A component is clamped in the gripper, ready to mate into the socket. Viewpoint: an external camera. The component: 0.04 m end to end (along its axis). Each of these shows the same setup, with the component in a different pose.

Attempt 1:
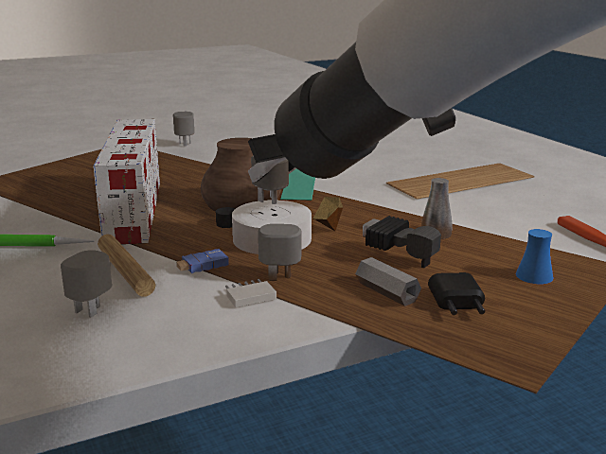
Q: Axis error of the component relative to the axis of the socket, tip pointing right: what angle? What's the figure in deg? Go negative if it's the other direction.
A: 0.0

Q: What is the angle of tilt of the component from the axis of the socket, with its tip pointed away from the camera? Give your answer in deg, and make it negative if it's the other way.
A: 0.0
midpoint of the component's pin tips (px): (270, 201)
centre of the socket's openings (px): (270, 213)
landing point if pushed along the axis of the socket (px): (270, 213)
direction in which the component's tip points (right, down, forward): [0.00, 0.93, 0.37]
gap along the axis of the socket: 10.2 mm

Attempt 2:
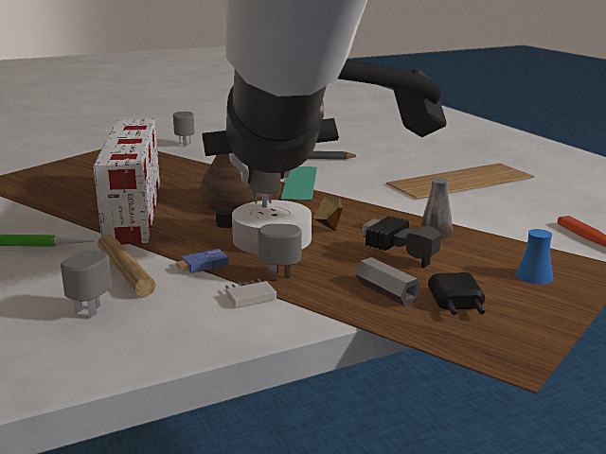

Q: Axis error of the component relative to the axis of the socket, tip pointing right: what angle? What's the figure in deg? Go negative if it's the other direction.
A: -3.1

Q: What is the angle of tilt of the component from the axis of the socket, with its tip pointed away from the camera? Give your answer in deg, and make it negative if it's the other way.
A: 0.6
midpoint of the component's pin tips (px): (263, 204)
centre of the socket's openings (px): (270, 213)
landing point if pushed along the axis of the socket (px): (263, 209)
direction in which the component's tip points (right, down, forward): [-0.06, 0.92, 0.38]
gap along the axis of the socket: 4.2 mm

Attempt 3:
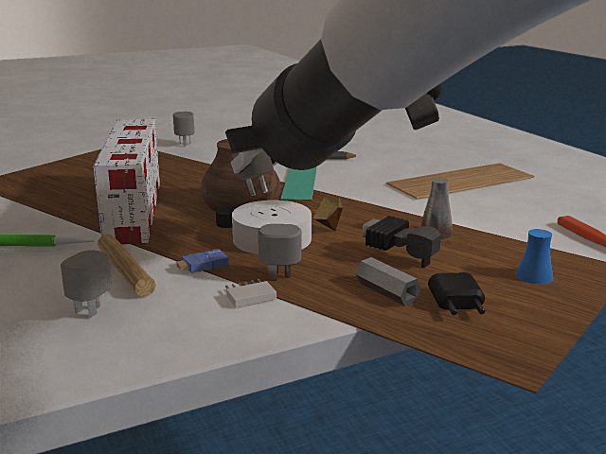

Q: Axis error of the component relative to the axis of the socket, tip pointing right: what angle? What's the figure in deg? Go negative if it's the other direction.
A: 15.7

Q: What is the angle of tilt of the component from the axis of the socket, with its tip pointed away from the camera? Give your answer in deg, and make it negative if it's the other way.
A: -15.3
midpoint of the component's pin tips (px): (262, 192)
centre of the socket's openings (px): (270, 213)
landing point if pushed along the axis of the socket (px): (262, 212)
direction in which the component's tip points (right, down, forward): [0.28, 0.95, 0.13]
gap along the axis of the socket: 18.0 mm

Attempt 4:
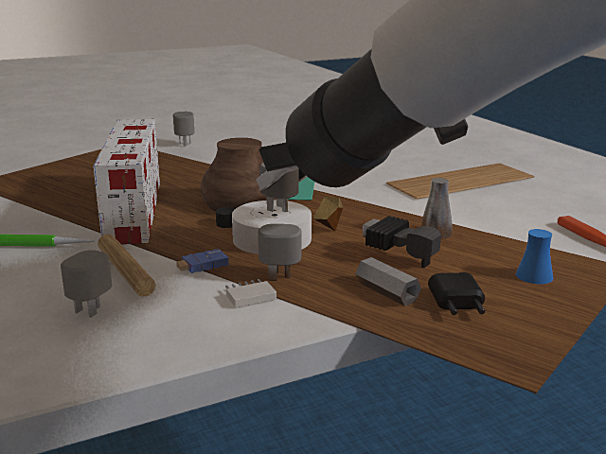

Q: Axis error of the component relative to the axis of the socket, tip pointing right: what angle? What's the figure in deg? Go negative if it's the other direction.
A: 0.4

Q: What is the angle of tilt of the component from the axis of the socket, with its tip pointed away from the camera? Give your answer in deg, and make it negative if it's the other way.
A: 0.6
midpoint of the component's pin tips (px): (279, 210)
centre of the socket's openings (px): (270, 213)
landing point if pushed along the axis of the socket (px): (279, 216)
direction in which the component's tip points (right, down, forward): [0.01, 0.92, 0.38]
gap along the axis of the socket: 5.9 mm
